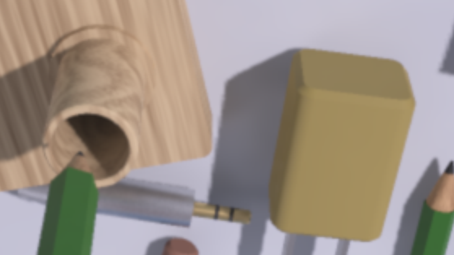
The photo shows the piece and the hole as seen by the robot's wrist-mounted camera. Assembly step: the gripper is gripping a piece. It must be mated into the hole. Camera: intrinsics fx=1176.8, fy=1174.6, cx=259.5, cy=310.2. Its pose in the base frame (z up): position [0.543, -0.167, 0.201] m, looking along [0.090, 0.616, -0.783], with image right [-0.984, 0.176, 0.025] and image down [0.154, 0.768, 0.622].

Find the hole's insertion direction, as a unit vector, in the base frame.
[0.00, 0.00, -1.00]

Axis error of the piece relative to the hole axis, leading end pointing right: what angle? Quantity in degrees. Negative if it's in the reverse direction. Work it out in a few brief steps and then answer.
Leading end at (80, 153)
30 mm back along its center line: (65, 249)
If it were straight, that would be at (62, 250)
The difference has a component of 2.3 px right
At about 6.4 px/mm, that's 2.3 / 6.4 = 0.4 mm
Its back end leans asin(0.4 / 30) = 1° that way, so its leading end points left
Answer: -1

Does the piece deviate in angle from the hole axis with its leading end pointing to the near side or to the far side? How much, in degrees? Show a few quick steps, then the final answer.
Leading end at (80, 153)
30 mm back along its center line: (65, 249)
If it were straight, that would be at (62, 250)
The difference has a component of 2.0 px to the near side
At about 5.08 px/mm, that's 2.0 / 5.08 = 0.4 mm
Its back end leans asin(0.4 / 30) = 1° that way, so its leading end points to the far side
Answer: far side, 1 degree

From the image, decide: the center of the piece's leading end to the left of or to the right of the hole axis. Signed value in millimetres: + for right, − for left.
-1.6

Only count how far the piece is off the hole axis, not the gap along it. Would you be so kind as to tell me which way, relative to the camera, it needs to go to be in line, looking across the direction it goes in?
Away from the camera

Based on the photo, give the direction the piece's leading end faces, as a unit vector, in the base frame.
[0.02, 0.01, -1.00]

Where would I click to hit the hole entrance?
(90, 148)

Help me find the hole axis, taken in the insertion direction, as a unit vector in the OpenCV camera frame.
[-0.03, -0.62, 0.78]

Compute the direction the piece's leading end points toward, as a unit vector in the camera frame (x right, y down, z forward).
[-0.04, -0.61, 0.79]

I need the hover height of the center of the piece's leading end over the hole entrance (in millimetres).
9.4 mm

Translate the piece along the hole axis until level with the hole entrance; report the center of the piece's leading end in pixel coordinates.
(85, 127)
